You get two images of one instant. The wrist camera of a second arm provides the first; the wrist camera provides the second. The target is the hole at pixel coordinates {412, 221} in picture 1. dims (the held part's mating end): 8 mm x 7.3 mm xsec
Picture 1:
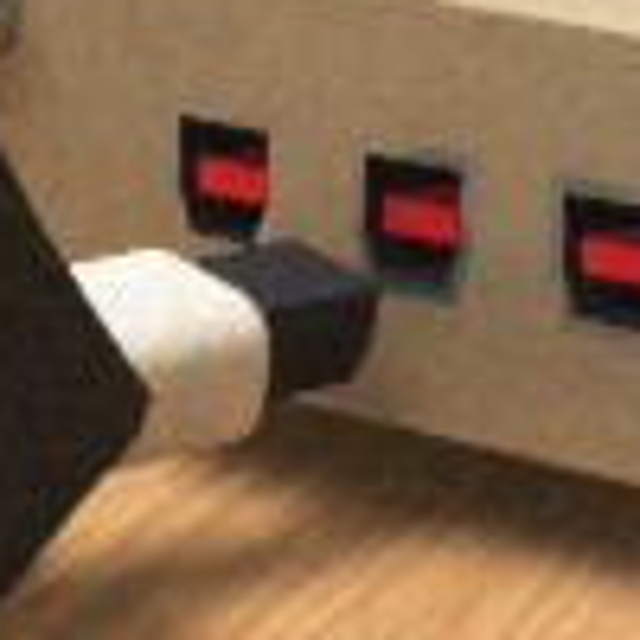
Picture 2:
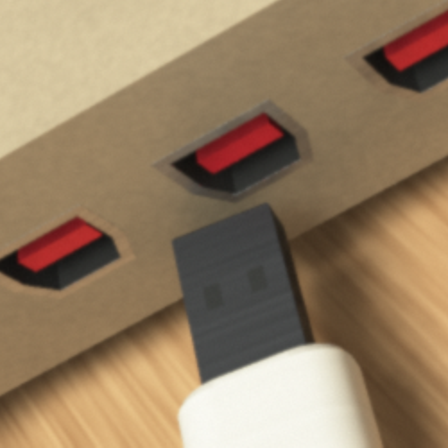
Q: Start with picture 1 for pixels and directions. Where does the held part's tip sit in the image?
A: (331, 312)

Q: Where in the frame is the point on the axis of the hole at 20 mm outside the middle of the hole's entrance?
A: (185, 257)

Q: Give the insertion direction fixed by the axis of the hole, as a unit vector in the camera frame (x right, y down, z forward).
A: [0.60, -0.22, 0.77]

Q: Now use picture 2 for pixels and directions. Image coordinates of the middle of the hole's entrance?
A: (243, 157)

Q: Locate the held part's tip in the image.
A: (233, 238)

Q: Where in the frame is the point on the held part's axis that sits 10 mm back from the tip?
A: (262, 360)

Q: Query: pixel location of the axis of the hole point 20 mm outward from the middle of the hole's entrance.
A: (305, 415)

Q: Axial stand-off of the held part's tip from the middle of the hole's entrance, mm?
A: 1.6 mm

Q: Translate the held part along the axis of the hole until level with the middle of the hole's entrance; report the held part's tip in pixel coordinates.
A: (229, 220)

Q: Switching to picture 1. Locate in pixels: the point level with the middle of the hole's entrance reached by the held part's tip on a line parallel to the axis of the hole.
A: (349, 309)

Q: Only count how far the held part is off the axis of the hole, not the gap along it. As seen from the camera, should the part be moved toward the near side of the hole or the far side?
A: near

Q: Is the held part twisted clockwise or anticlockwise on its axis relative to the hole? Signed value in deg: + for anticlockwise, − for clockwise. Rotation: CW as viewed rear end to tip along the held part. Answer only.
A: -13

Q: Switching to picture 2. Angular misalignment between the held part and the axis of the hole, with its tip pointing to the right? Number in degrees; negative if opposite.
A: -1
